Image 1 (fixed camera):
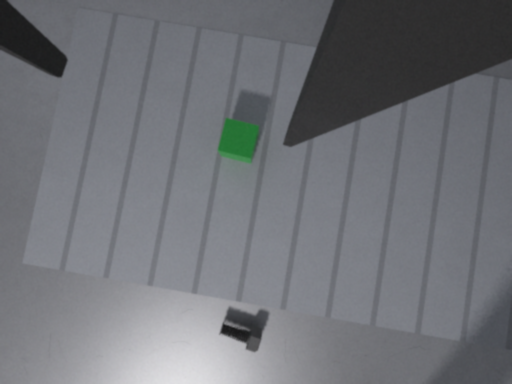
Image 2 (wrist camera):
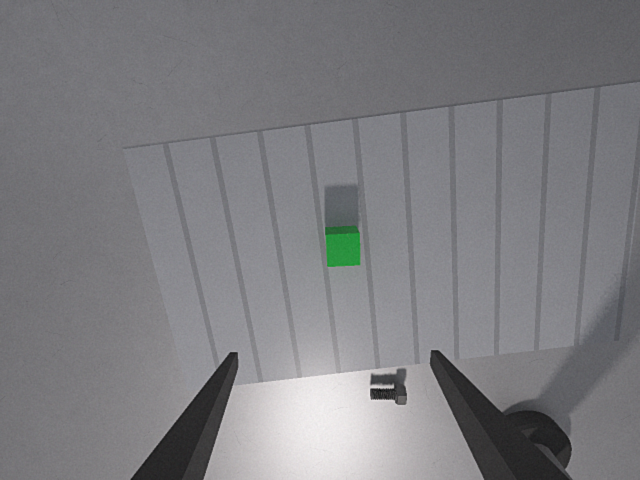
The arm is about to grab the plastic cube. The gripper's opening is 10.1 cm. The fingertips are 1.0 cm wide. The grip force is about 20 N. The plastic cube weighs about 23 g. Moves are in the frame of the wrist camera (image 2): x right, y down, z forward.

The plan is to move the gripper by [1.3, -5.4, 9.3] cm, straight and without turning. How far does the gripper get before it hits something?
All the way

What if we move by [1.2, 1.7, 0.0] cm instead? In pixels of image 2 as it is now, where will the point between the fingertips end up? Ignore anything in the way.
[357, 389]

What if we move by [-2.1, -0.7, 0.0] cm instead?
[294, 344]

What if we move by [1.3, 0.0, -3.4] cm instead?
[368, 384]

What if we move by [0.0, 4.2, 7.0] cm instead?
[330, 381]
